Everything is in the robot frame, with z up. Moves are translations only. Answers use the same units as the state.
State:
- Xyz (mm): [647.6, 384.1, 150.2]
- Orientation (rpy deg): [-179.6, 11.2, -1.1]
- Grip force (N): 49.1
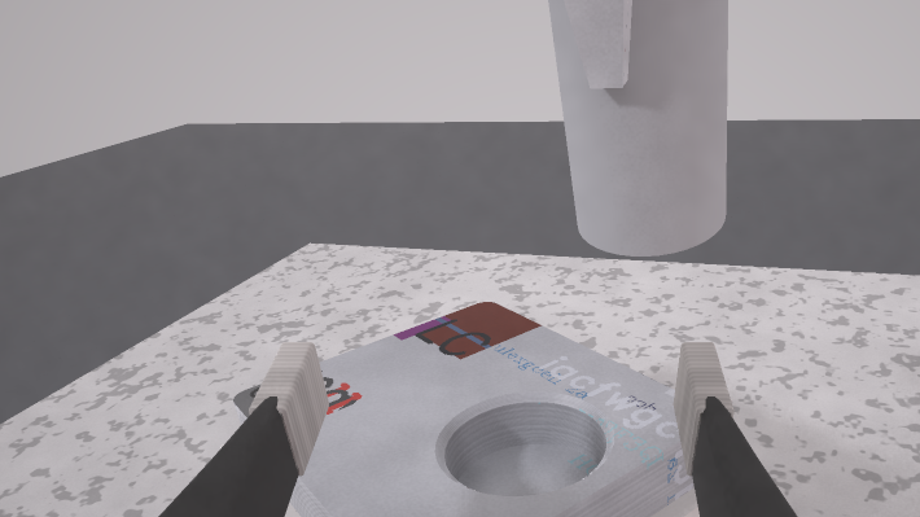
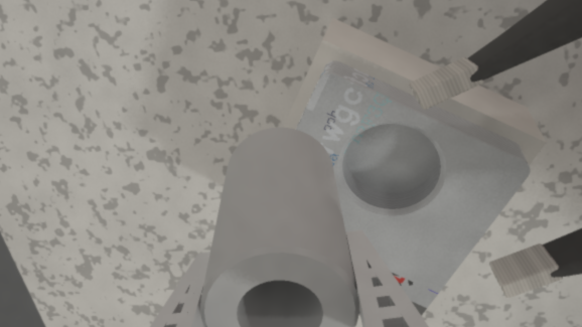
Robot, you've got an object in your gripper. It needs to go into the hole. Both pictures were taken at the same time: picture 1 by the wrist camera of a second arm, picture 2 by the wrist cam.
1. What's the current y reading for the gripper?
384.1 mm
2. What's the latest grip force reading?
49.1 N
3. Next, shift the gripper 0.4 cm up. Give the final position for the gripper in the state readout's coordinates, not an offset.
[647.6, 384.1, 154.2]
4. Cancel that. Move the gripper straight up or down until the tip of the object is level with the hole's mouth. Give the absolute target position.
[647.6, 384.1, 104.8]
